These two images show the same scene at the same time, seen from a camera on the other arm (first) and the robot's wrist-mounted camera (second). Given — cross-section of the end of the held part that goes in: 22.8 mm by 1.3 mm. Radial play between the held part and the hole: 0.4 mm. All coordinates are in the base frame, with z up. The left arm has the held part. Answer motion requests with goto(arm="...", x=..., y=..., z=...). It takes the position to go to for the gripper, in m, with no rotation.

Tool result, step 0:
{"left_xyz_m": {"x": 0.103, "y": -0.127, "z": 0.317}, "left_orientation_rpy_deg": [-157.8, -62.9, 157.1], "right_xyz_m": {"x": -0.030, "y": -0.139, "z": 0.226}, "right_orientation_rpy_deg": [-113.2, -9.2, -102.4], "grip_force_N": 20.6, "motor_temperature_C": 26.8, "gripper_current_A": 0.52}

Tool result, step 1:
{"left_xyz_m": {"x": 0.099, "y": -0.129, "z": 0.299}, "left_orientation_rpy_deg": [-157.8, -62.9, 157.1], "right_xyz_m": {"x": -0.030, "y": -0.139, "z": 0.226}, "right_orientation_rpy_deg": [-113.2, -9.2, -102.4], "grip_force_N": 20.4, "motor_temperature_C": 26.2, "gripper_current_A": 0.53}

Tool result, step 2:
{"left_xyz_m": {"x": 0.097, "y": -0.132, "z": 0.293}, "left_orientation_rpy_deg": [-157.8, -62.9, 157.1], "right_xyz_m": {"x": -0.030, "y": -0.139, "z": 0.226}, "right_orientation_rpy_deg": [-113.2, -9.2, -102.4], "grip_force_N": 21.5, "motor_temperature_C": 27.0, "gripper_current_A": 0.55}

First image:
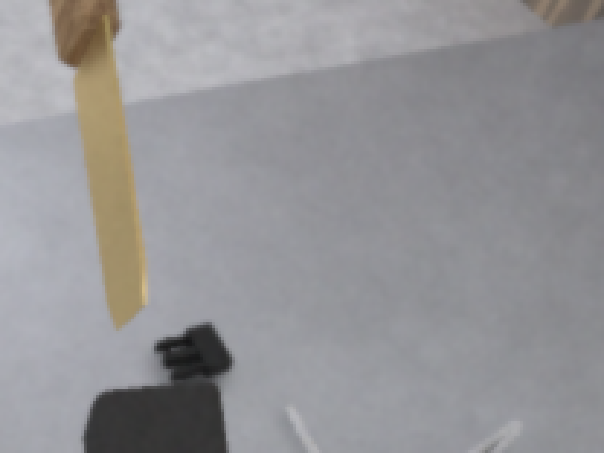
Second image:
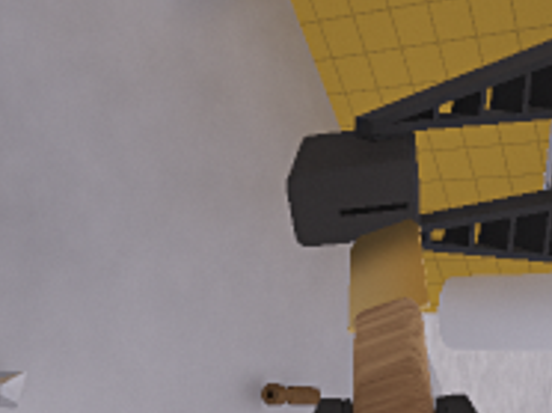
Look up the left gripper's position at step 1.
{"x": 0.099, "y": -0.129, "z": 0.299}
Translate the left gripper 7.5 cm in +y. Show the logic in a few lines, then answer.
Now at {"x": 0.097, "y": -0.132, "z": 0.293}
Move by {"x": 0.000, "y": 0.075, "z": 0.000}
x: 0.097 + 0.000 = 0.097
y: -0.132 + 0.075 = -0.057
z: 0.293 + 0.000 = 0.293
So: goto(arm="left", x=0.097, y=-0.057, z=0.293)
